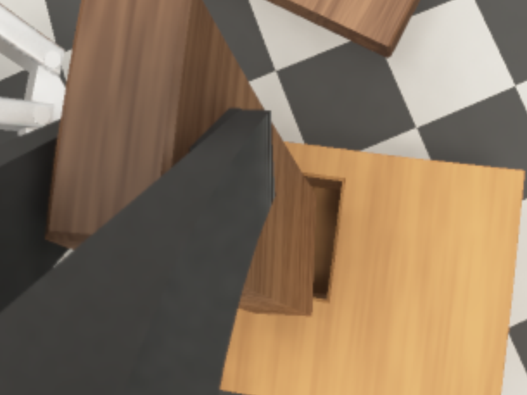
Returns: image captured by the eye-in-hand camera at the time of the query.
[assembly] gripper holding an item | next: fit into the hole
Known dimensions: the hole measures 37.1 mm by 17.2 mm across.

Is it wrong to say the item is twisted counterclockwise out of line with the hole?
No
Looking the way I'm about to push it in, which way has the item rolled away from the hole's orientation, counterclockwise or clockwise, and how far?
Counterclockwise, 6°.
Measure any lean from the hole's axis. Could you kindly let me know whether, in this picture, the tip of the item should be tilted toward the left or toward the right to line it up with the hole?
The tip should be tilted toward the left.
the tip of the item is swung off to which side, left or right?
right
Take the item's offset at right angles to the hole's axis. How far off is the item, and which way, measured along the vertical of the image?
6.0 mm toward the bottom
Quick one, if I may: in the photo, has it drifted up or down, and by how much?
Down, 6.0 mm
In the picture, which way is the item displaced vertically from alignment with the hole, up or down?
Down
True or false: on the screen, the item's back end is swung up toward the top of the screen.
True
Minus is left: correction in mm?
5.5 mm
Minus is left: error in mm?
-5.5 mm
